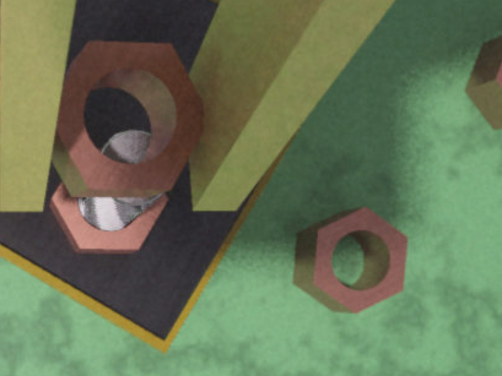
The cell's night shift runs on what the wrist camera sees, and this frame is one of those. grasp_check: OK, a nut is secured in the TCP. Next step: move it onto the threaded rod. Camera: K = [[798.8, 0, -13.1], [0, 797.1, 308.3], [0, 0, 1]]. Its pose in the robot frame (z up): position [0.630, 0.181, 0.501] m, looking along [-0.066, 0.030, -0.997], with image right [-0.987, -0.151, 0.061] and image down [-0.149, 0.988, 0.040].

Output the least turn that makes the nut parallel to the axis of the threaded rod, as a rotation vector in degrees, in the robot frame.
[1, 9, 0]
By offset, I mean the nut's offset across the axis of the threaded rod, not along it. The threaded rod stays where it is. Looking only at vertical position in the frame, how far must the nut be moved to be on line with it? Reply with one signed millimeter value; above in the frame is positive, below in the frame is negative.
-4 mm
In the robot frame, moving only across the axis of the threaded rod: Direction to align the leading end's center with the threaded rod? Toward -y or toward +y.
+y
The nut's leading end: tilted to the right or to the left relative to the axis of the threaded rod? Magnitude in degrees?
Left, 9°
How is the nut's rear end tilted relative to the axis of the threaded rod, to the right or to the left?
Right
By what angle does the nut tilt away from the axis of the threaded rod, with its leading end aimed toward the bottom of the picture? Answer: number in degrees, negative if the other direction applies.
-2
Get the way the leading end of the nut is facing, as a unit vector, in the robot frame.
[0.06, 0.02, -1.00]
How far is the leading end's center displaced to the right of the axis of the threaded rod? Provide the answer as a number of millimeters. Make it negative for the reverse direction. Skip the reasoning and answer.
-5
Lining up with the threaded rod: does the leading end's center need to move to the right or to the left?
Right
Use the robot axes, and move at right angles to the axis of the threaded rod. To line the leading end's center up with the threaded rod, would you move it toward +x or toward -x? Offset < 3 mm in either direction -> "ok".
-x
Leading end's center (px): (109, 131)
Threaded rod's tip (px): (135, 167)
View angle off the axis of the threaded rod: 14°
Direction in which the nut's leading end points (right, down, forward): [-0.12, -0.03, 0.99]
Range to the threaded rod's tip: 12.6 cm
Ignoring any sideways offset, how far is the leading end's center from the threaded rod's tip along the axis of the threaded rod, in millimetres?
Can't tell exactly when looking along the axis: roughly 4 to 18 mm. A side view would settle it.
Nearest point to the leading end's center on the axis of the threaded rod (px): (142, 158)
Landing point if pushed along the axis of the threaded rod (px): (103, 141)
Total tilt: 9°
